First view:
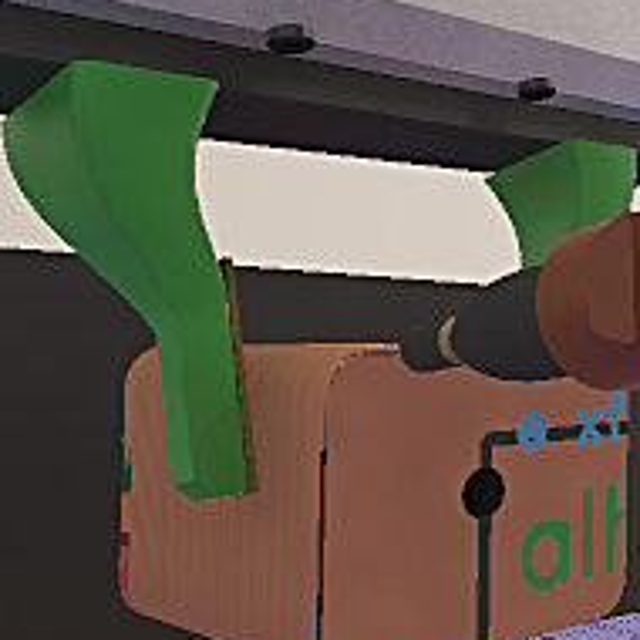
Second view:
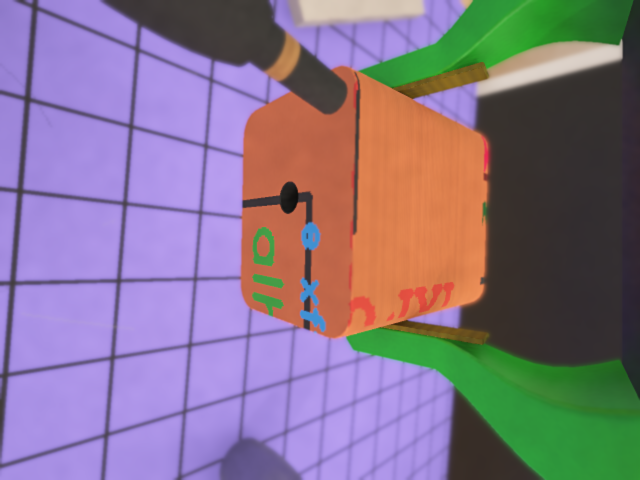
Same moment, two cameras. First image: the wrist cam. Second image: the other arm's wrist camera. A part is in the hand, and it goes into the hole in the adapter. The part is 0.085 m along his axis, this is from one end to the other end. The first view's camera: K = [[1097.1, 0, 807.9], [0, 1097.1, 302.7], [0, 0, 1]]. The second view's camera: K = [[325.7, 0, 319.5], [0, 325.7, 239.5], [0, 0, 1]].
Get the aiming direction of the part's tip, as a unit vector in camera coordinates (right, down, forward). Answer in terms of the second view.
[0.66, 0.17, 0.73]

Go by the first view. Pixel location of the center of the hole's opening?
(483, 493)

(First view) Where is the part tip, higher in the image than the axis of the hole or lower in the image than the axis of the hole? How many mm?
15 mm higher

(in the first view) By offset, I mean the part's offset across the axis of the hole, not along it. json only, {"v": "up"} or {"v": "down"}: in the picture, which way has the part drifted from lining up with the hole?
{"v": "up"}

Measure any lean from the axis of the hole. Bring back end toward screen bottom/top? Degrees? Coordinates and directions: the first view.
Toward screen bottom, 5°

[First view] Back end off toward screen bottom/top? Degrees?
Toward screen top, 5°

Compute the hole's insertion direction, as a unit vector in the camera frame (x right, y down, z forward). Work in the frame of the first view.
[-0.81, 0.01, 0.59]

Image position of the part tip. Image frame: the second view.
(333, 97)

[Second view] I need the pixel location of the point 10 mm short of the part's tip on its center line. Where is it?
(276, 53)

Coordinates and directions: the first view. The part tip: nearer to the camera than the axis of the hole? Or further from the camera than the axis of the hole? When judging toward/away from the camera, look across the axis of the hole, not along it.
Nearer

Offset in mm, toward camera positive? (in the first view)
14 mm

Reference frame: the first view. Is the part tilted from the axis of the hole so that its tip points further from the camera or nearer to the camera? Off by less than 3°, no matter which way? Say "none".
Further

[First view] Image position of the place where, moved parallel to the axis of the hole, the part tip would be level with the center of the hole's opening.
(395, 349)

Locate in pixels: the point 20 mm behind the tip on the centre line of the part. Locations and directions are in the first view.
(522, 327)

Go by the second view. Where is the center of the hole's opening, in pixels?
(288, 197)

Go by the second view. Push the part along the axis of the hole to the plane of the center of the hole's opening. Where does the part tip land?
(357, 107)

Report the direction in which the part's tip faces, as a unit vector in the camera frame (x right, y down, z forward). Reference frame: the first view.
[-0.70, 0.13, 0.70]

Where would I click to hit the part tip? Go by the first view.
(421, 349)

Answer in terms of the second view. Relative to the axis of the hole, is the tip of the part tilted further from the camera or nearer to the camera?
Further

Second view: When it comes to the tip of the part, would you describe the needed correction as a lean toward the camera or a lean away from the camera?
Toward

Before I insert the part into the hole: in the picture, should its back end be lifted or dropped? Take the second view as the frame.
Dropped

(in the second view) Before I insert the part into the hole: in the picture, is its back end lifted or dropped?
Lifted
